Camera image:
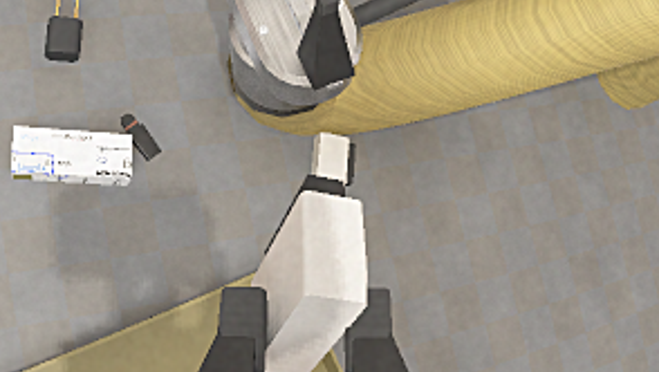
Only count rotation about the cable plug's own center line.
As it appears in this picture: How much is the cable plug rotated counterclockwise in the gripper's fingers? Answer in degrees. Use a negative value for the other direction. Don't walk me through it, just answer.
-20
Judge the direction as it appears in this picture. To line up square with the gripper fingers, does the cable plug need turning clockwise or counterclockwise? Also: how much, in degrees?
counterclockwise, 20°
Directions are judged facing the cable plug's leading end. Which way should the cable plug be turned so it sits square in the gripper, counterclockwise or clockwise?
clockwise
